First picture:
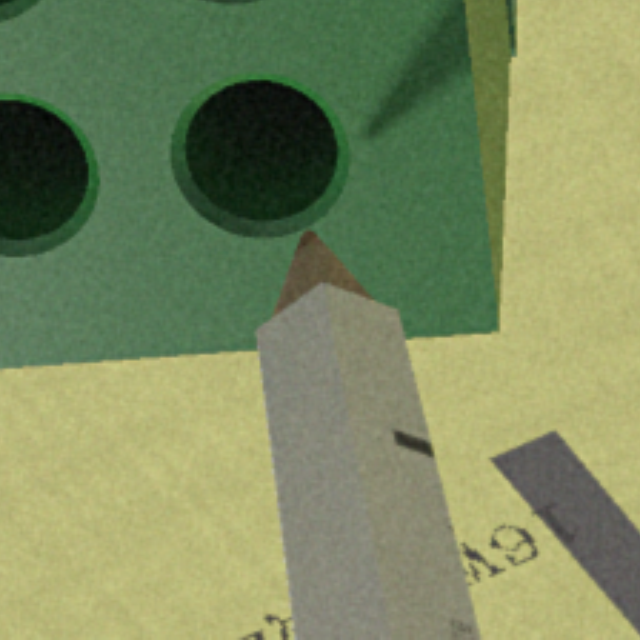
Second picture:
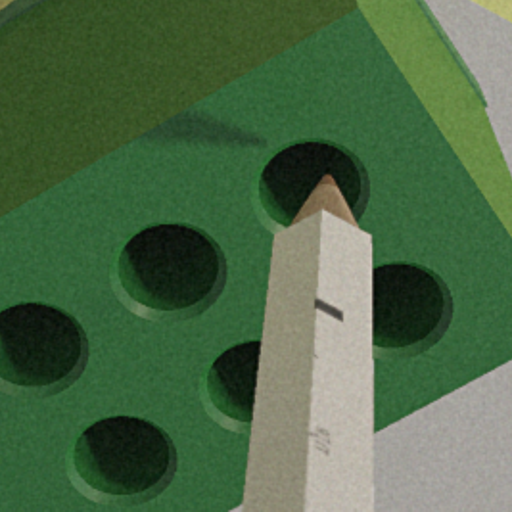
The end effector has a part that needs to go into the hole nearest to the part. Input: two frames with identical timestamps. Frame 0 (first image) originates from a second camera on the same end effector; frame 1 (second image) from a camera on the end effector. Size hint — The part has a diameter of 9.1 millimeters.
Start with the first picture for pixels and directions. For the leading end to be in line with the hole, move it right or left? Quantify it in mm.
Left, 4.1 mm
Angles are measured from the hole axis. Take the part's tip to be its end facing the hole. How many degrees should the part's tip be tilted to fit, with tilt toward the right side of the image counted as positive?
8.4°
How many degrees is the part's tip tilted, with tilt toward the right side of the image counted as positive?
-8.4°
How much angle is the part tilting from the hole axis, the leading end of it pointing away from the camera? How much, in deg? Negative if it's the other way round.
+5.3
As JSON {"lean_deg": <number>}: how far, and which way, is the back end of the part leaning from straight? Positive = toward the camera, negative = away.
{"lean_deg": 5.3}
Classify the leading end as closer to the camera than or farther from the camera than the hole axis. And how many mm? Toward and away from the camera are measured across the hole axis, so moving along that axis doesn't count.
Farther, 2.0 mm
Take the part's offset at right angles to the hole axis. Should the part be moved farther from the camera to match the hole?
No
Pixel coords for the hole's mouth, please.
[260, 156]
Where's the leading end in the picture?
[308, 237]
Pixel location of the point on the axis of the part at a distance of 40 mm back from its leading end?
[371, 570]
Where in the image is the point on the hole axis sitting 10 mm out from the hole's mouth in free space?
[242, 226]
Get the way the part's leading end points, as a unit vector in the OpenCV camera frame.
[-0.13, -0.22, 0.97]
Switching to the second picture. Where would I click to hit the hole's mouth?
[310, 191]
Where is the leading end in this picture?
[327, 179]
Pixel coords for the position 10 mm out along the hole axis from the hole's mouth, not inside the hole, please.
[320, 248]
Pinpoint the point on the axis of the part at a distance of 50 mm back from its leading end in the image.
[311, 484]
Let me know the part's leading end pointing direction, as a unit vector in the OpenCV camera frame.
[0.10, -0.26, 0.96]
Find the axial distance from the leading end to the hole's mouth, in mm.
5.5 mm
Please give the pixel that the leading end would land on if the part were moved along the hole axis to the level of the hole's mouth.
[321, 150]
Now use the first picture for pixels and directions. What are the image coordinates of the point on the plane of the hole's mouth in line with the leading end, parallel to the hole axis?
[316, 198]
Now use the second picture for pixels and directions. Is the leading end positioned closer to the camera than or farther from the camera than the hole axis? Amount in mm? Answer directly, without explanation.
Closer, 4.2 mm
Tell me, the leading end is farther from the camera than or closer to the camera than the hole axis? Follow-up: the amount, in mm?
Closer, 4.2 mm
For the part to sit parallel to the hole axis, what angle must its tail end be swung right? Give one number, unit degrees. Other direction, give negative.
+5.7
